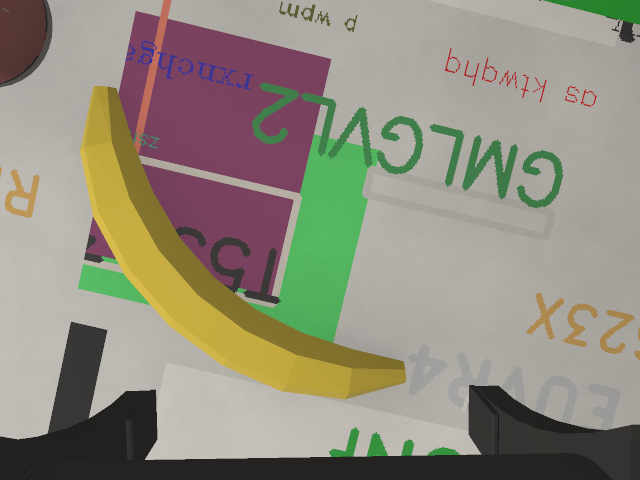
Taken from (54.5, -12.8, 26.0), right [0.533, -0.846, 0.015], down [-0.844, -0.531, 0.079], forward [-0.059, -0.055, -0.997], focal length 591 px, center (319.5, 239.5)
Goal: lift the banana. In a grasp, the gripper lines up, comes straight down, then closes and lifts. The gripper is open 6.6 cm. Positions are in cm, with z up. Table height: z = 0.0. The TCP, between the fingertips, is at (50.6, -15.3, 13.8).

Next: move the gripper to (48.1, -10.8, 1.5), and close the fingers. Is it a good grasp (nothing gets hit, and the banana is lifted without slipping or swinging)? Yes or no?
No

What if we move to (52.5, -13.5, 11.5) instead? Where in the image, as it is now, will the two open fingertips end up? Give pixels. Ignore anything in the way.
(157, 276) and (425, 273)

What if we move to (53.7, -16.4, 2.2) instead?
(292, 257) and (454, 255)

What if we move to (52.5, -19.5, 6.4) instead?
(349, 350) and (543, 347)

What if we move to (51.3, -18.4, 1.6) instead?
(303, 329) and (460, 327)

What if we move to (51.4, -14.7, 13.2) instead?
(159, 360) and (459, 355)

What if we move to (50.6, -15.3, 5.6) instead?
(217, 326) and (406, 324)
